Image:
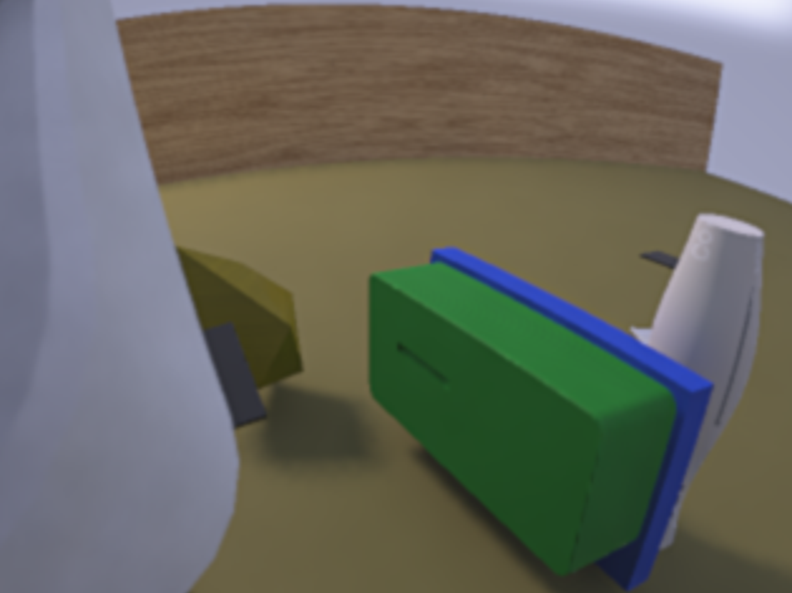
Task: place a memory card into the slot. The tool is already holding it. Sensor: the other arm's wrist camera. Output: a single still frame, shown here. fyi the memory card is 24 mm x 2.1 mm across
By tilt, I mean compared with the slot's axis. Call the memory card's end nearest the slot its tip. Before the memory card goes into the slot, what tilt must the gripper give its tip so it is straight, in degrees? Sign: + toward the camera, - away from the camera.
-5°
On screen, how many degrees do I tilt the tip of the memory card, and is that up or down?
3°, down
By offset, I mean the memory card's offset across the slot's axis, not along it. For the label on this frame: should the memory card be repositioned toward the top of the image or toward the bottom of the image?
Bottom
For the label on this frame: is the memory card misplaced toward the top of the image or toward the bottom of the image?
Top
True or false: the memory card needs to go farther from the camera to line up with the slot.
True
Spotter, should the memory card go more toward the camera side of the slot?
No
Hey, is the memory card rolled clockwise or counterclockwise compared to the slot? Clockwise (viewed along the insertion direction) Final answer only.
Clockwise
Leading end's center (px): (248, 368)
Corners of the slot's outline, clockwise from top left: (396, 340), (449, 380), (448, 391), (396, 350)
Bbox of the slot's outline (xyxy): [396, 340, 449, 391]
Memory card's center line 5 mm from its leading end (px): (226, 375)
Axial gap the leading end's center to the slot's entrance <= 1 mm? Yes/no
No
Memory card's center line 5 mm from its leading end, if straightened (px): (226, 374)
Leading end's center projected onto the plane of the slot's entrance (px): (424, 326)
